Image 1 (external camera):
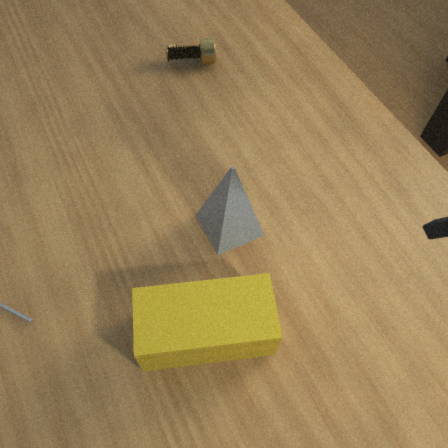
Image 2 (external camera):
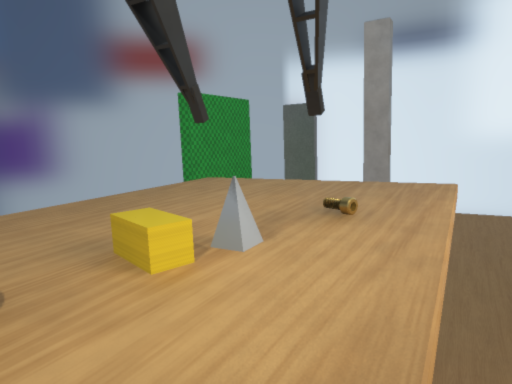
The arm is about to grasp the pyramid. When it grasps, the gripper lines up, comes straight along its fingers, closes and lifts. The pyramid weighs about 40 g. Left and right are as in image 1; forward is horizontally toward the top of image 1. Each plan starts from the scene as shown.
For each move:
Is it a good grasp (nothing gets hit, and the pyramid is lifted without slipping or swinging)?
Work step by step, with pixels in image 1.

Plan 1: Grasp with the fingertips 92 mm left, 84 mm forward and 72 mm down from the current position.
Open fingertips: [236, 175] and [324, 138]
Their height above the table: 54 mm
Way in: a finger hits the pyramid at [234, 168].
Answer: No

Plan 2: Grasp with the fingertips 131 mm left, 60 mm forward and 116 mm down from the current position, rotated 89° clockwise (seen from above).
Open fingertips: [204, 180] and [251, 252]
Their height above the table: 10 mm
Way in: clear.
The fingers overlap it by 30 mm from their tips.
Width at the pads: 36 mm
Once gripped, the pads press on it about 15° from head-on.
Weight: about 40 g
Center of mass: [230, 211]
The pads can hold that.
Answer: Yes

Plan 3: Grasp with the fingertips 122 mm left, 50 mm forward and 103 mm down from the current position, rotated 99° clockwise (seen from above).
Open fingertips: [222, 178] and [257, 259]
Their height above the table: 23 mm
Way in: clear.
The fingers overlap it by 31 mm from their tips.
Width at the pads: 29 mm
Once gripped, the pads press on it about 15° from head-on.
Weight: about 40 g
Center of mass: [230, 211]
The pads can hold that.
Answer: Yes

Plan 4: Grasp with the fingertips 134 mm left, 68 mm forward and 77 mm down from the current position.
Open fingertips: [176, 196] and [268, 157]
Their height above the table: 48 mm
Way in: clear.
The fingers overlap it by 29 mm from their tips.
They meet a corner or a slope.
That's too steep for friction to hold.
Answer: No

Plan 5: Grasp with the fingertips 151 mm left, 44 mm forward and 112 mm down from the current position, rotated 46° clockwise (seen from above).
Open fingertips: [154, 215] and [248, 242]
Their height above the table: 14 mm
Way in: clear.
The fingers overlap it by 9 mm from their tips.
They meet a corner or a slope.
That's too steep for friction to hold.
Answer: No

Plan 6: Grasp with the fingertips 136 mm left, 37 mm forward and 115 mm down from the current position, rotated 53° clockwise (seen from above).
Open fingertips: [177, 221] and [267, 258]
Their height above the table: 11 mm
Way in: clear.
The fingers overlap it by 7 mm from their tips.
They meet a corner or a slope.
That's too steep for friction to hold.
Answer: No
